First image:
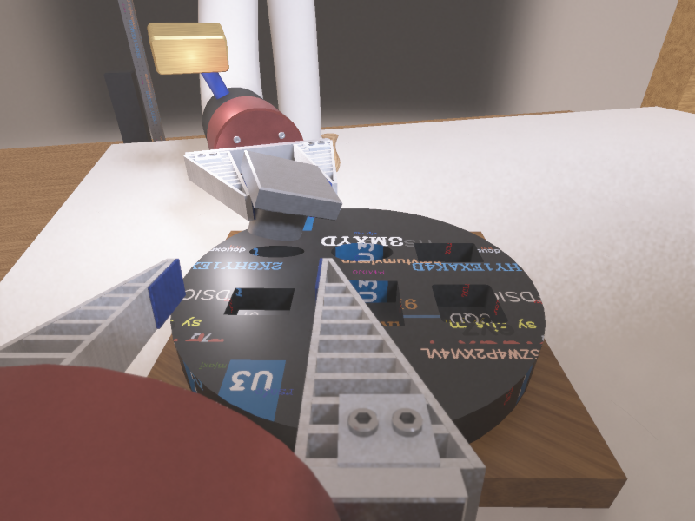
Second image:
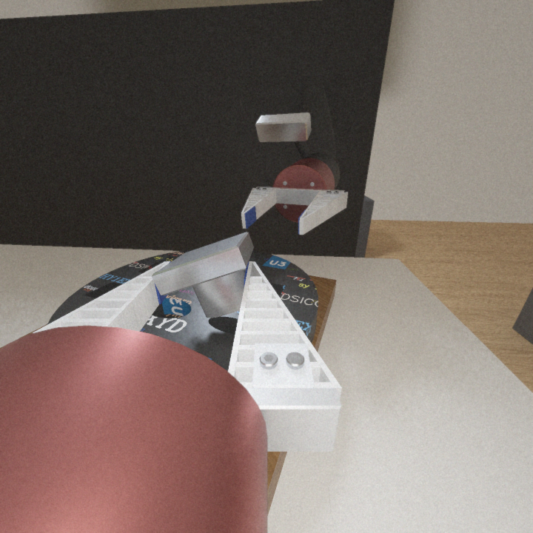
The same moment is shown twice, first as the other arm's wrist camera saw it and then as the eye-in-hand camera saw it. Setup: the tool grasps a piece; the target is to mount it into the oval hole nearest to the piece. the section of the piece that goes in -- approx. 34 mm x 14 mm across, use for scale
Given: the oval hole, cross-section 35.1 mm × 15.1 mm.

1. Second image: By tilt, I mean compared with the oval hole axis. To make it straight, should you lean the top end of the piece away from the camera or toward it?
toward
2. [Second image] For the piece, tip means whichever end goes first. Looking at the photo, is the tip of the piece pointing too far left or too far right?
It's pointing too far right.
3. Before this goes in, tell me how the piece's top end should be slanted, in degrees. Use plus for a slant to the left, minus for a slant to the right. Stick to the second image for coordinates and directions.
-17°
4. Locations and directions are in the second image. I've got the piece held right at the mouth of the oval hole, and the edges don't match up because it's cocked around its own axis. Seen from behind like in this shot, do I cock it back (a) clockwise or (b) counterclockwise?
a
